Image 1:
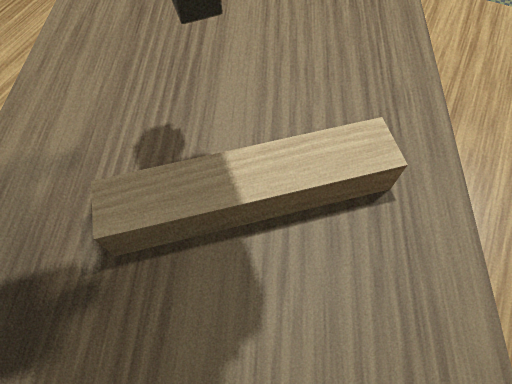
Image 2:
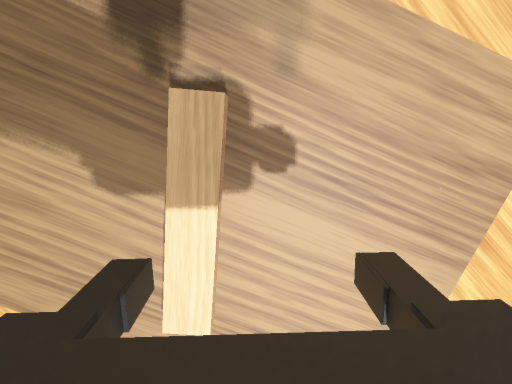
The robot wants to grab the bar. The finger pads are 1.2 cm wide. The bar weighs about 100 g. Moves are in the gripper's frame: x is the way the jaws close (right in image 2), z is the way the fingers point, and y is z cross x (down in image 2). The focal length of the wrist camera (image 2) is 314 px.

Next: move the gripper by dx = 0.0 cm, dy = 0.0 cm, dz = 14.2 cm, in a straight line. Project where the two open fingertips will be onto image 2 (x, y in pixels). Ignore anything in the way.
(208, 190) and (296, 188)

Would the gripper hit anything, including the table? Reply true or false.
true

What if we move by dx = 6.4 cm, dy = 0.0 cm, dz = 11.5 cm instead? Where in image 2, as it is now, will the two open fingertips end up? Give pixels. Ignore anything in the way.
(293, 196) and (391, 193)

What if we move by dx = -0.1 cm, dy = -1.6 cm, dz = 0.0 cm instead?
(145, 230) and (352, 225)

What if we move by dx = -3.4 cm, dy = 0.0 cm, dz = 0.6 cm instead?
(64, 268) and (257, 263)

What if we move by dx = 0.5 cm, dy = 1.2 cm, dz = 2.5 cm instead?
(185, 271) and (346, 267)

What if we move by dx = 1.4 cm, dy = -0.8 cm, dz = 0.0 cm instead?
(191, 251) and (394, 246)

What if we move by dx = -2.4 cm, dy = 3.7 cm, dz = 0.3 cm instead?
(100, 361) and (284, 356)

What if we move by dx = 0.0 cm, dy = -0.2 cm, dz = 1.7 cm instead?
(166, 249) and (341, 244)
